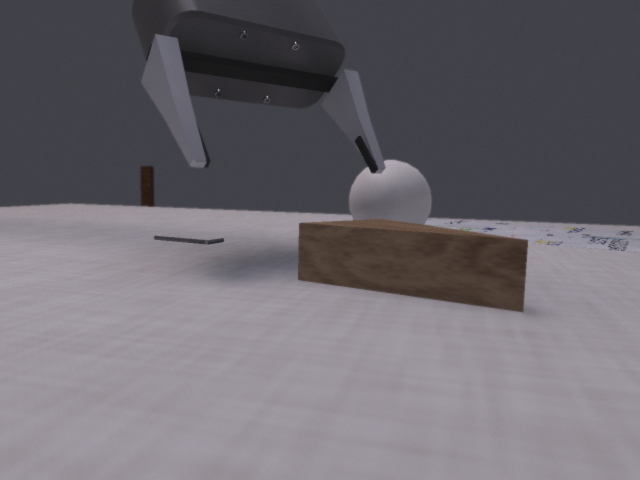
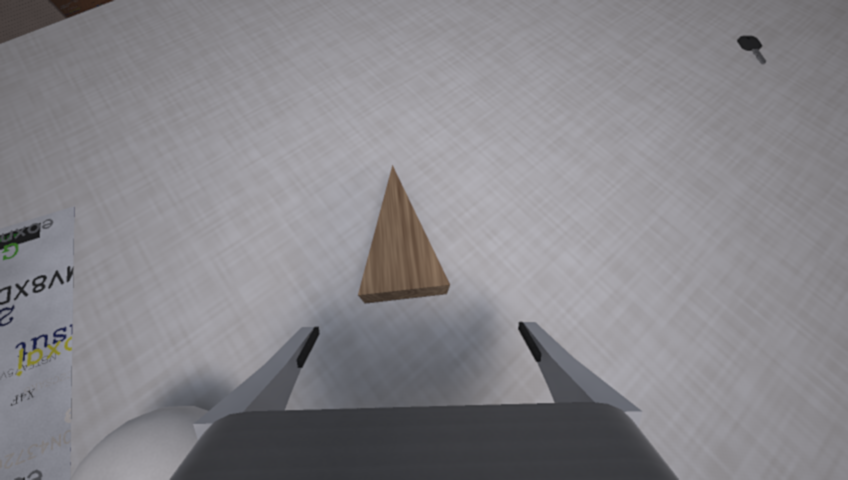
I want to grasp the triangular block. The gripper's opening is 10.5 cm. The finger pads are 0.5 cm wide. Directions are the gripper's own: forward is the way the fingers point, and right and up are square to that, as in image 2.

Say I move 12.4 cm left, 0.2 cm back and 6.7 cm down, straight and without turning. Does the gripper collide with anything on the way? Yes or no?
Yes

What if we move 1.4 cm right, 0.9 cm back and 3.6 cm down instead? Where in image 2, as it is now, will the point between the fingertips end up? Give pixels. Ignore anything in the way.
[447, 395]

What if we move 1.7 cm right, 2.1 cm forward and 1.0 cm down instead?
[448, 322]

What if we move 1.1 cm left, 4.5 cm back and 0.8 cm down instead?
[392, 410]

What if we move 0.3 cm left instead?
[413, 327]

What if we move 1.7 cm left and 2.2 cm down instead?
[389, 362]

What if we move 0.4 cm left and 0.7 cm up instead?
[411, 315]

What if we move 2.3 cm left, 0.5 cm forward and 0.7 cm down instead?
[377, 334]

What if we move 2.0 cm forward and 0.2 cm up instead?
[419, 305]
